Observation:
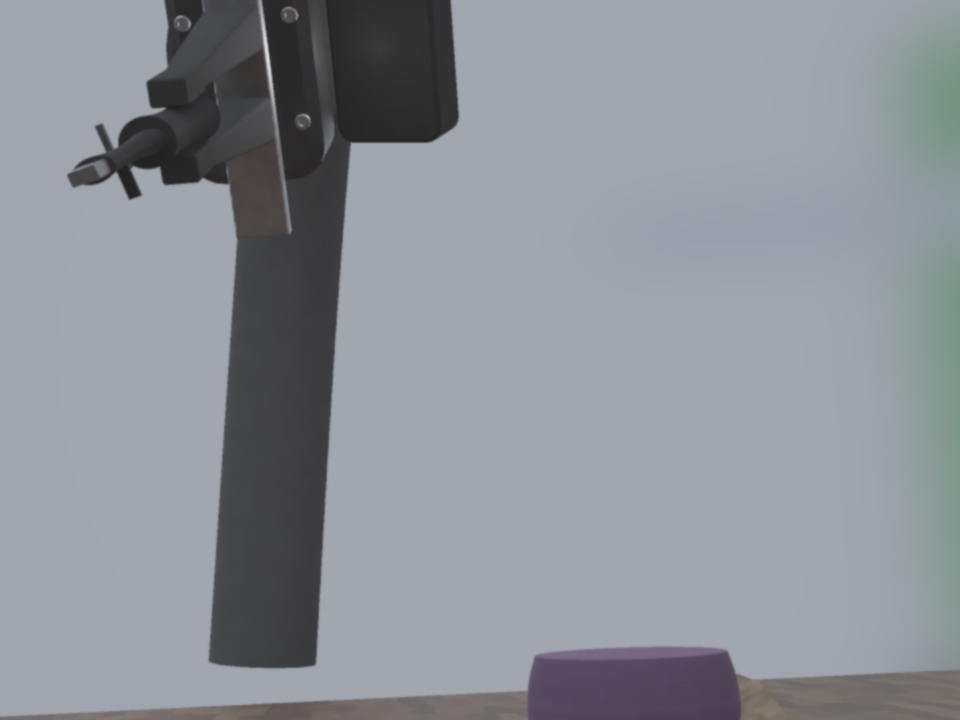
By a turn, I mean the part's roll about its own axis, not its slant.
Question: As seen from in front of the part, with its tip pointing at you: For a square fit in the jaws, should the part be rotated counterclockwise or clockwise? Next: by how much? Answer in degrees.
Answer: 16 degrees clockwise

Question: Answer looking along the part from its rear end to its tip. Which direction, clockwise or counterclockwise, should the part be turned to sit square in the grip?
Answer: Counterclockwise
